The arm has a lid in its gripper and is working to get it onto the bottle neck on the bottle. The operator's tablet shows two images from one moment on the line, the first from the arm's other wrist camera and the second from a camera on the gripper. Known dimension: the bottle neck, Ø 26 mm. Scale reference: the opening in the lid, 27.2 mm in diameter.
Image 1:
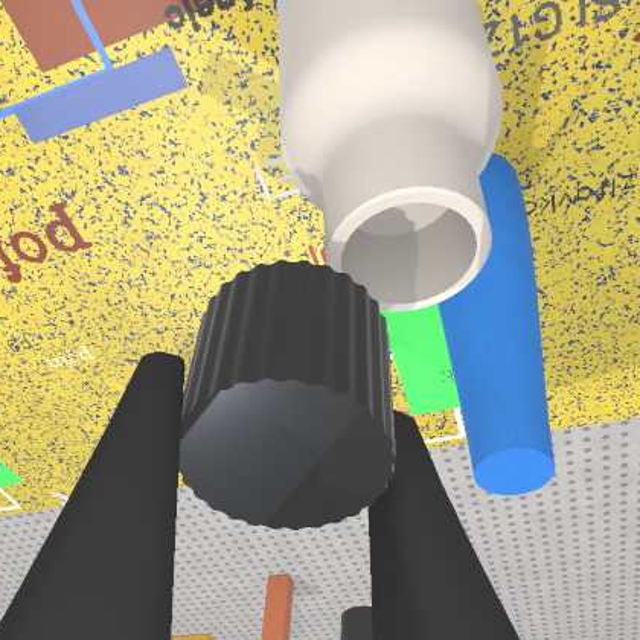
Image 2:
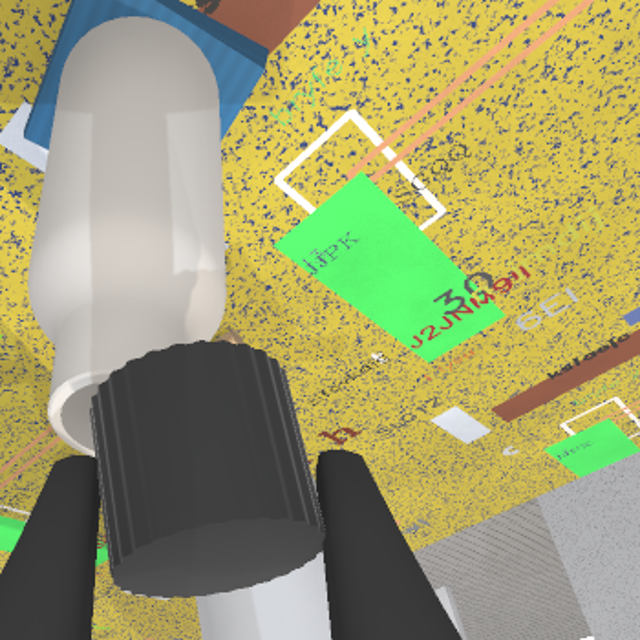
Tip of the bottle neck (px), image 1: [408, 257]
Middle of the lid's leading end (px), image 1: [293, 342]
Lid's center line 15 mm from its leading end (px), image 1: [288, 405]
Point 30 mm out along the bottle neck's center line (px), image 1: [431, 414]
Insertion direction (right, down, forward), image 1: [-0.01, -0.86, 0.51]
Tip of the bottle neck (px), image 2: [120, 421]
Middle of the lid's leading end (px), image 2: [189, 402]
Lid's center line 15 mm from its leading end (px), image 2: [206, 489]
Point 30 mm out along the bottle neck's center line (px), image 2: [111, 569]
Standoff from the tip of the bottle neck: 0.95 cm
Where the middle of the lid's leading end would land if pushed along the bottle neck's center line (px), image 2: [189, 357]
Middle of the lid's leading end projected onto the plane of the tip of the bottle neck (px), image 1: [292, 299]
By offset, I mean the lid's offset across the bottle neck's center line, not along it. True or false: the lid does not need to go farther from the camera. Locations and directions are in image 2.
False
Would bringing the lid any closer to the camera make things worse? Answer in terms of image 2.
Yes
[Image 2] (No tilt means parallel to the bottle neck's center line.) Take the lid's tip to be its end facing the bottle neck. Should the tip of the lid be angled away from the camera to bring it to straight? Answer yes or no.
yes
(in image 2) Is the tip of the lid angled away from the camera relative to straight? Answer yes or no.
no
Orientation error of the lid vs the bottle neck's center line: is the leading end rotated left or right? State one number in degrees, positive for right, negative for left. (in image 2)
-10
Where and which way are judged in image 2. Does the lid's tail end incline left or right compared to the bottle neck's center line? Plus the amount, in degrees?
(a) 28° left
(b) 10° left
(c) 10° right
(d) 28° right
c
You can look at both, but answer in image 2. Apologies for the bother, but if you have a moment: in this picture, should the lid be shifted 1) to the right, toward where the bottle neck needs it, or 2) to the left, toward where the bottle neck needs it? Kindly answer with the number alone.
2
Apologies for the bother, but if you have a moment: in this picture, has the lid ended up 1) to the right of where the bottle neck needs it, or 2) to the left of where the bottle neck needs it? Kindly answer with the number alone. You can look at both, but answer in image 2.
1
